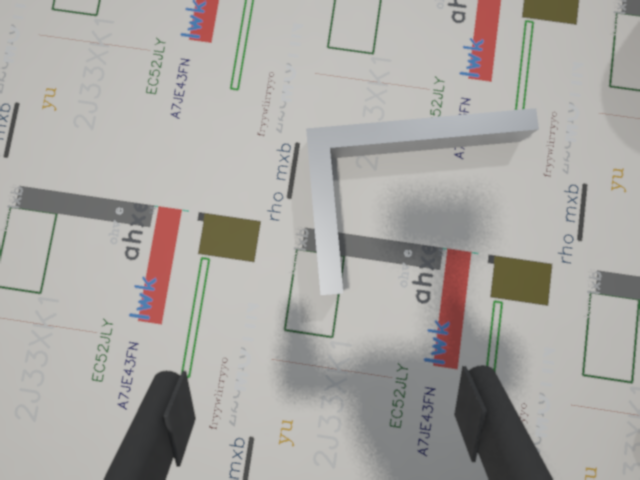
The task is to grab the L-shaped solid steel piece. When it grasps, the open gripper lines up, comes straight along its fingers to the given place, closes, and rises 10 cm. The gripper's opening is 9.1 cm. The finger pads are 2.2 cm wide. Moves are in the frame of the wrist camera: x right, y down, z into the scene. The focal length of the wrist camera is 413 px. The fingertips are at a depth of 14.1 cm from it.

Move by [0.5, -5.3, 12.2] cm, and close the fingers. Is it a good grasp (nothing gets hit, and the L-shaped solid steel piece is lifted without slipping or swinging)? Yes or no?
No

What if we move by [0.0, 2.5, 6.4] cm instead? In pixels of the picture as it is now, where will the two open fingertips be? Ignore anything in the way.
[231, 397] and [414, 394]

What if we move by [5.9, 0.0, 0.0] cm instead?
[362, 394] and [628, 390]

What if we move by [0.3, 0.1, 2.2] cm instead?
[216, 376] and [446, 372]

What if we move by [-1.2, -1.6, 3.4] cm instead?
[187, 326] and [401, 323]
